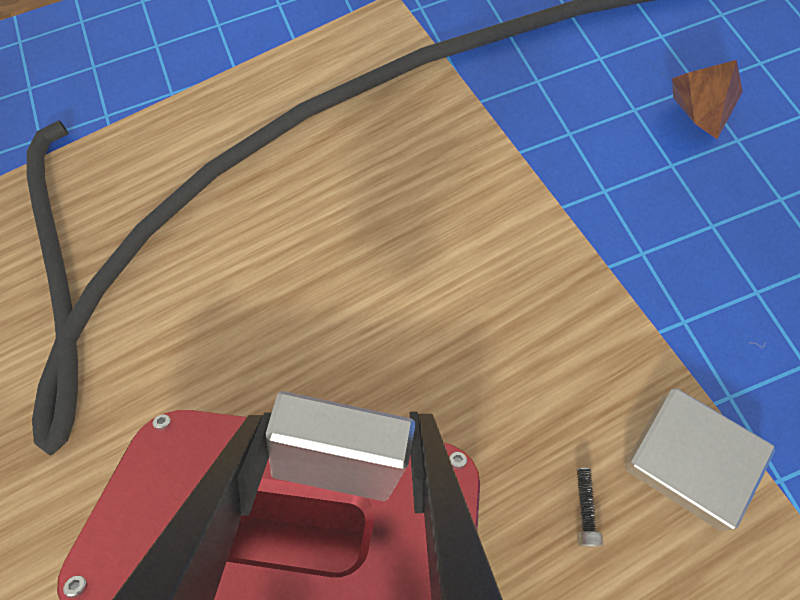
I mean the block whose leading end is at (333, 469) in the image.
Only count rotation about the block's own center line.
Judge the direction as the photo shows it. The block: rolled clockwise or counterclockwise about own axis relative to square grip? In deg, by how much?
11° clockwise
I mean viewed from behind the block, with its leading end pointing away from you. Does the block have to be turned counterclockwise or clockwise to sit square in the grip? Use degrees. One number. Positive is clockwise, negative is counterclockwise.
-11
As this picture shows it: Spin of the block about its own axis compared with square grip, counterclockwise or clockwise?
clockwise
